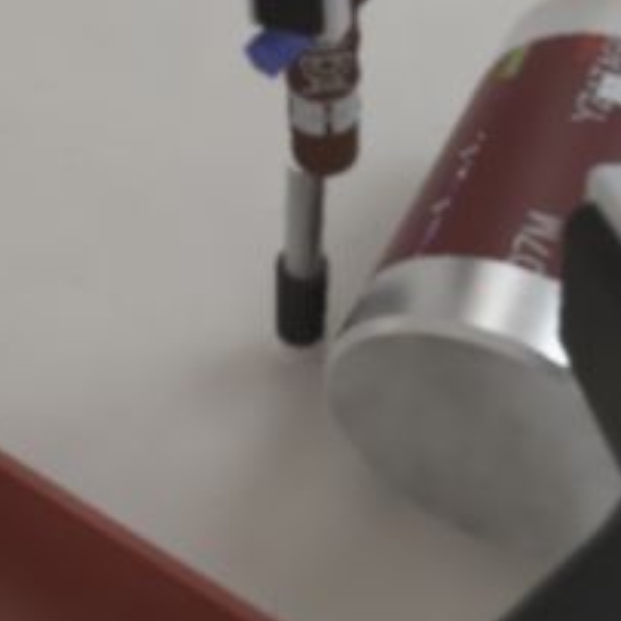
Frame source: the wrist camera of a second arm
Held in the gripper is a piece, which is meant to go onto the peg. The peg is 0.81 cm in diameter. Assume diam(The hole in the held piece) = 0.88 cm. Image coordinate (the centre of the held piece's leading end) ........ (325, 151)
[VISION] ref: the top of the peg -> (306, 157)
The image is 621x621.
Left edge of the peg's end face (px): (286, 156)
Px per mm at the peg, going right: 5.1
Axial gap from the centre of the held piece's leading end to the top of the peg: 11.8 mm
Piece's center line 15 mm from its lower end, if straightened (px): (328, 89)
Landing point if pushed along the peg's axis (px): (322, 196)

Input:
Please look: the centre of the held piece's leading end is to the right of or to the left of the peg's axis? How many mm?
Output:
3.4 mm right

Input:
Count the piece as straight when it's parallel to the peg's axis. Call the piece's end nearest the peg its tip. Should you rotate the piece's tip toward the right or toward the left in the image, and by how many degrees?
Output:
Toward the left, 3°

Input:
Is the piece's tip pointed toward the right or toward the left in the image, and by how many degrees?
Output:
Toward the right, 3°

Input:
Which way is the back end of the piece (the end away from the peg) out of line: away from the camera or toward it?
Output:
Toward it

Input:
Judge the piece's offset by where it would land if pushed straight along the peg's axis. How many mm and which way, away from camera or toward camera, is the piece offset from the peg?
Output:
10.0 mm toward the camera.
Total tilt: 7°
